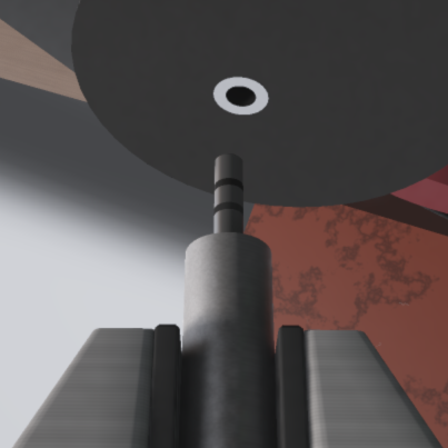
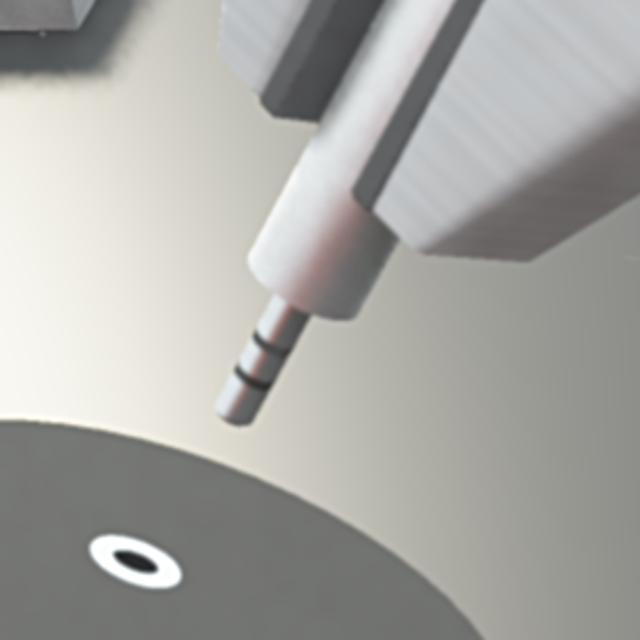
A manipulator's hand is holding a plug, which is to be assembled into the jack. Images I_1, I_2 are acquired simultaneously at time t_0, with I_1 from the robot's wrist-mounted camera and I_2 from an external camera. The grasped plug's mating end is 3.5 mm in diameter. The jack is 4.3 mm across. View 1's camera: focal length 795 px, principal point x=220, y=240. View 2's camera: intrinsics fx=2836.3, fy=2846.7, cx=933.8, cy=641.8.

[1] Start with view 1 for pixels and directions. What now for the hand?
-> Swing the plug's rear end 7 degrees to the left, pivoting on its tip. Move the plug 4.3 mm further from the camera. Then push it straight in.
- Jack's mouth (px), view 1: x=240, y=96
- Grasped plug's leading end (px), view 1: x=228, y=159
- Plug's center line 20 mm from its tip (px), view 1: x=228, y=301
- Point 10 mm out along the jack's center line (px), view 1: x=232, y=153
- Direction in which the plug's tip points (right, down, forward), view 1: [0.01, -0.85, 0.53]
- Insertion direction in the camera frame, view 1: [0.12, -0.85, 0.51]
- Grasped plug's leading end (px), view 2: x=231, y=418
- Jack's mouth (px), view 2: x=135, y=562
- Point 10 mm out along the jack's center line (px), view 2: x=176, y=462
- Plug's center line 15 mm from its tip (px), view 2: x=309, y=275
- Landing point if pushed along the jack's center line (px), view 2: x=173, y=559
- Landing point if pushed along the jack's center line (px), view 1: x=241, y=74
